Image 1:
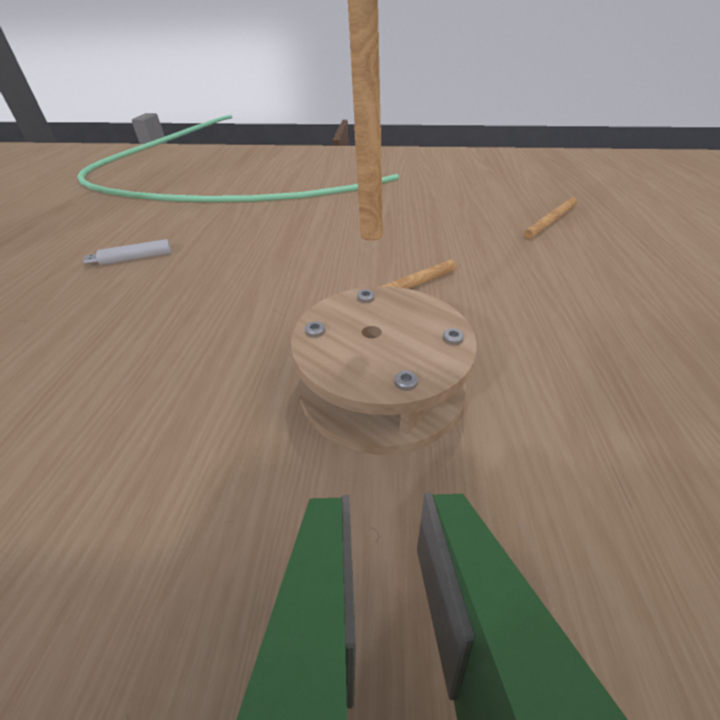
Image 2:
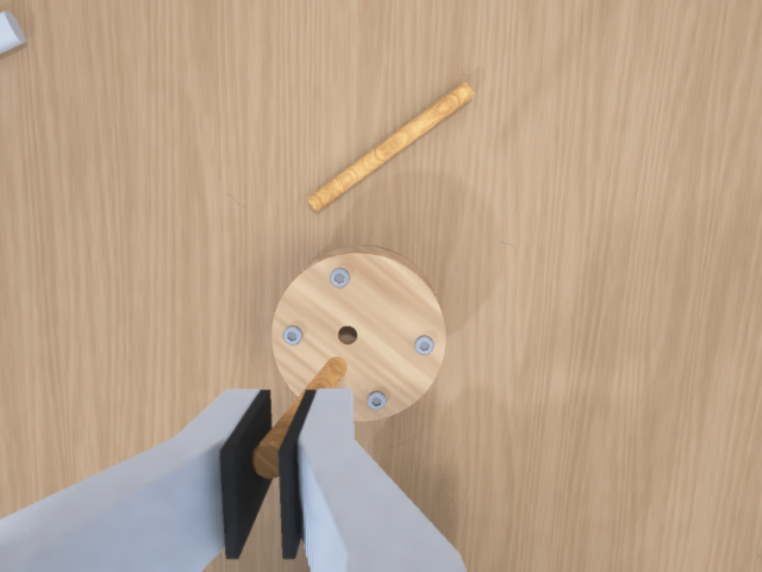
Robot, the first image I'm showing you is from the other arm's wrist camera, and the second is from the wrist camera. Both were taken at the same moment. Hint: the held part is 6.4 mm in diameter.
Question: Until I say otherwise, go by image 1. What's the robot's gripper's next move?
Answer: Tilt the held part's tail end 2.5° to the right and 6.9° toward the viewer, pivoting on its tip. Then guide it straight in.
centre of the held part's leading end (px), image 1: [371, 237]
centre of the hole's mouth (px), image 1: [371, 332]
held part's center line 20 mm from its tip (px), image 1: [368, 158]
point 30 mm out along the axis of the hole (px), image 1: [372, 250]
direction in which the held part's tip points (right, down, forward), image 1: [0.05, 0.81, 0.58]
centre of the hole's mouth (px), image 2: [347, 335]
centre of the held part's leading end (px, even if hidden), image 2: [336, 366]
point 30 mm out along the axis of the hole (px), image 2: [338, 362]
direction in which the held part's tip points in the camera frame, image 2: [0.05, -0.05, 1.00]
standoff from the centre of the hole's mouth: 34.0 mm
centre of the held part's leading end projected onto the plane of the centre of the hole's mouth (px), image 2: [347, 335]
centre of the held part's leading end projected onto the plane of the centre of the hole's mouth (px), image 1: [371, 331]
